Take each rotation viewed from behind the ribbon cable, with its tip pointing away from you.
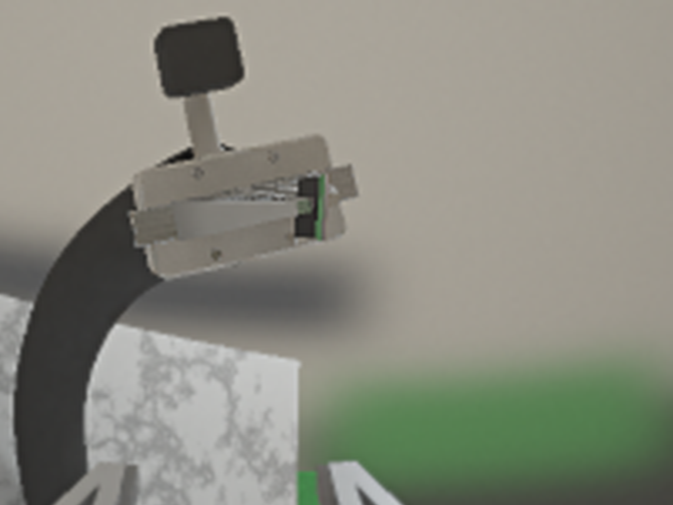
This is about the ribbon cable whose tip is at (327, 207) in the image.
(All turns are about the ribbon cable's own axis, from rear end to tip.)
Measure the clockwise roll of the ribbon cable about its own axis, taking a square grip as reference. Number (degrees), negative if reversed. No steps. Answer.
-17
